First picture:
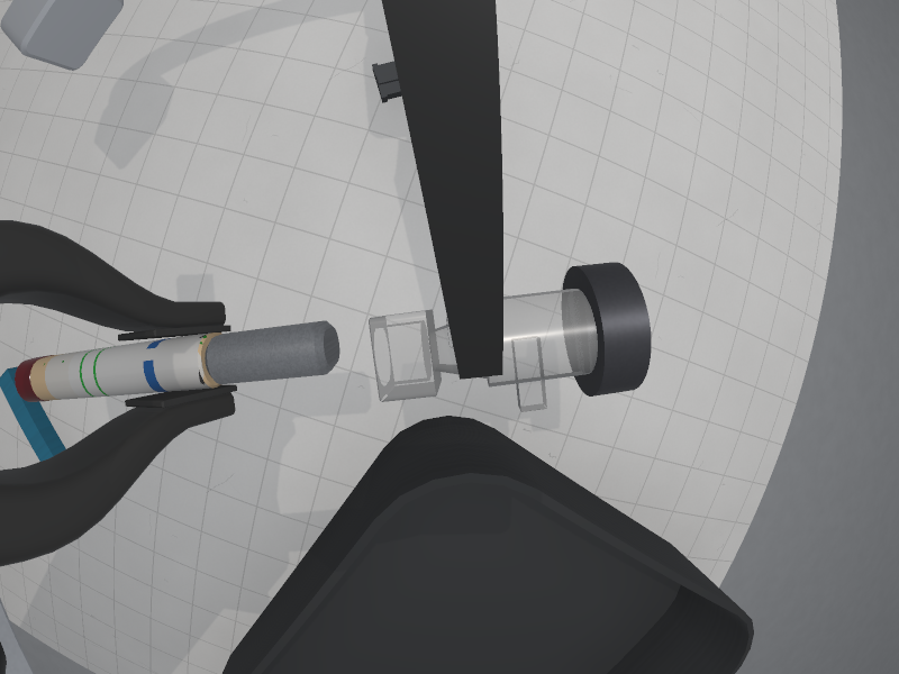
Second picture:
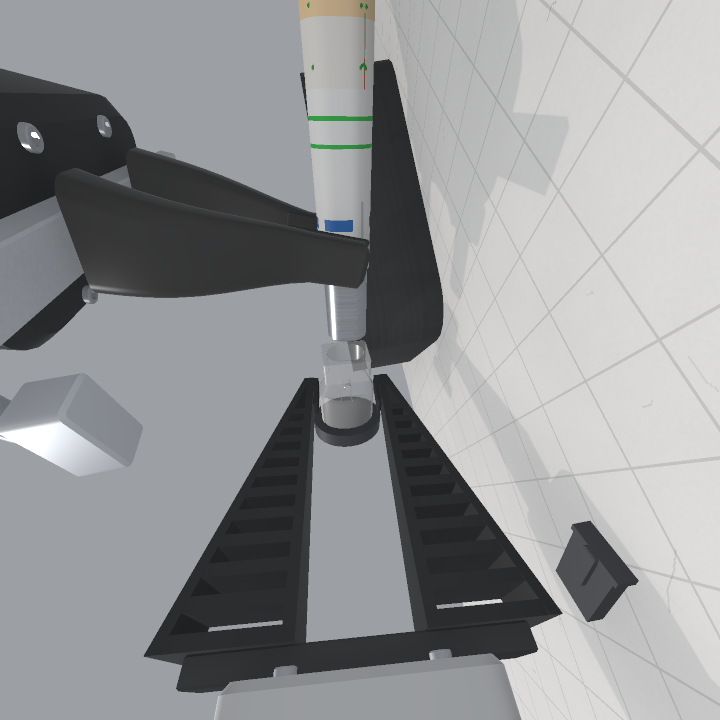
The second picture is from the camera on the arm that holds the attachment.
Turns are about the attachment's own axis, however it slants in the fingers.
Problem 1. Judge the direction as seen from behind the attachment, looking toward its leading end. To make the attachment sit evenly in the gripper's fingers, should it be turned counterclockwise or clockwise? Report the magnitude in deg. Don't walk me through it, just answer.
Counterclockwise, 5°
